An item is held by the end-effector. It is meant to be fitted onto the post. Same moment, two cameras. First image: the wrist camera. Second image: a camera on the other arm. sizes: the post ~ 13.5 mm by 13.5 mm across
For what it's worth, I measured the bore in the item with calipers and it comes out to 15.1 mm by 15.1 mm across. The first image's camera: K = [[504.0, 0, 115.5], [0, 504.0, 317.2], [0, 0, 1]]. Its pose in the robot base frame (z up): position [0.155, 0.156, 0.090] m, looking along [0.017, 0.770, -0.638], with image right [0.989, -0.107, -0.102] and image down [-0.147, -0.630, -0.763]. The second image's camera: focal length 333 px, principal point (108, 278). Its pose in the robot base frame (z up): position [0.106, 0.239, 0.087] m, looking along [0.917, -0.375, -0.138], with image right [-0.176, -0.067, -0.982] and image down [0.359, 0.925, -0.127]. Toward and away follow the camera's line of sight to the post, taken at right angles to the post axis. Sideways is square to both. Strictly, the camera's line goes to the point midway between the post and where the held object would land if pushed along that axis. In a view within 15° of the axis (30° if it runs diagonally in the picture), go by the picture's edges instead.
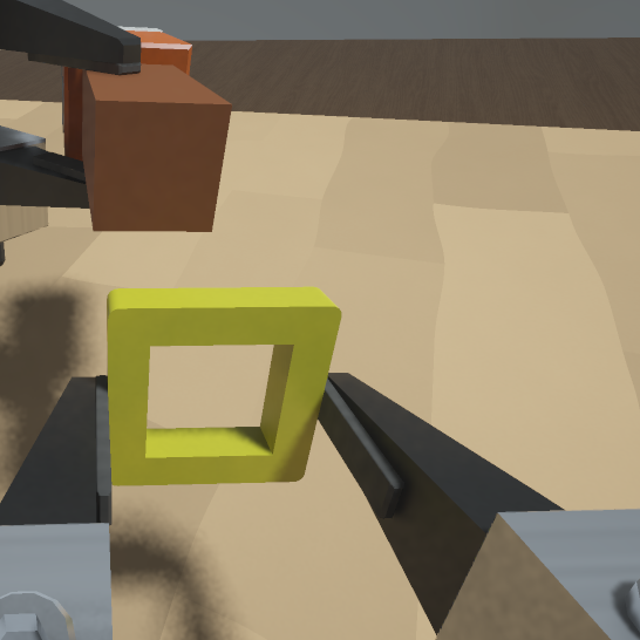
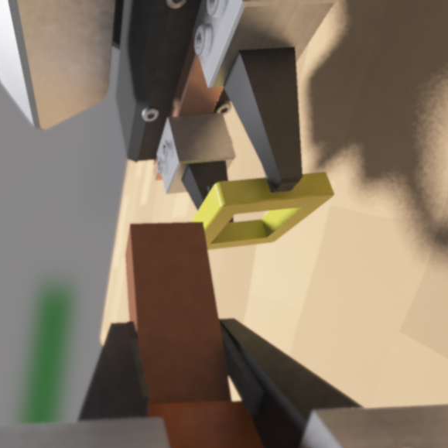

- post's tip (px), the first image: (158, 171)
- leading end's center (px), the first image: (206, 377)
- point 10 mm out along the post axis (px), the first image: (177, 205)
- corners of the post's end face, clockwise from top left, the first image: (95, 100), (232, 104), (212, 231), (93, 231)
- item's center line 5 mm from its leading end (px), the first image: (215, 402)
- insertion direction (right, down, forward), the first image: [-0.10, -0.54, 0.83]
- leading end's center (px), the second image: (252, 227)
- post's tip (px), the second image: (160, 239)
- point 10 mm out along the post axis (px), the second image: (156, 197)
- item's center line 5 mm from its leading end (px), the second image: (246, 207)
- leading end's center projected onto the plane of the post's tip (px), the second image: (258, 251)
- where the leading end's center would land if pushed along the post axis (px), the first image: (194, 347)

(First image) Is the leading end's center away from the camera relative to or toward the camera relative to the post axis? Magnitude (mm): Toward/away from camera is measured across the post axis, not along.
23.6 mm away

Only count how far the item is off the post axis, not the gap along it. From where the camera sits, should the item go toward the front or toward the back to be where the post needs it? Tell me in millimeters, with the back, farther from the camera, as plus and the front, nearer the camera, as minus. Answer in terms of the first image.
-23.6 mm

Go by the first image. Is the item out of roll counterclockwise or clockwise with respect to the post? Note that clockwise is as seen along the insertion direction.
counterclockwise

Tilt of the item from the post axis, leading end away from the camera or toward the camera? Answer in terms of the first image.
away

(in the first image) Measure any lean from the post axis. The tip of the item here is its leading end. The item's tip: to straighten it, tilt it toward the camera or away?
Toward, by 7°.

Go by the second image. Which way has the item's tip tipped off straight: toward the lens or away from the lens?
Away from the lens, by 5°.
